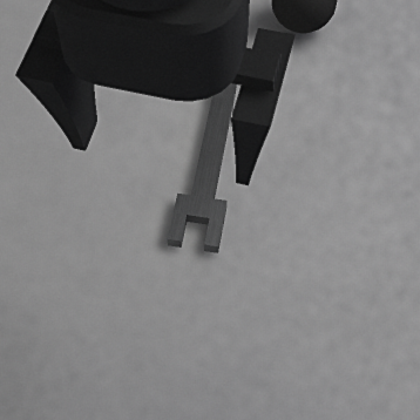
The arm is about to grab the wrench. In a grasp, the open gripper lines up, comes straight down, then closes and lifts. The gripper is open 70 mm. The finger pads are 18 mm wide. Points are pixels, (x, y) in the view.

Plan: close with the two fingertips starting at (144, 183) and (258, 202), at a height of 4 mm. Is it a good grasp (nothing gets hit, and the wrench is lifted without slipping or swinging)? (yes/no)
yes
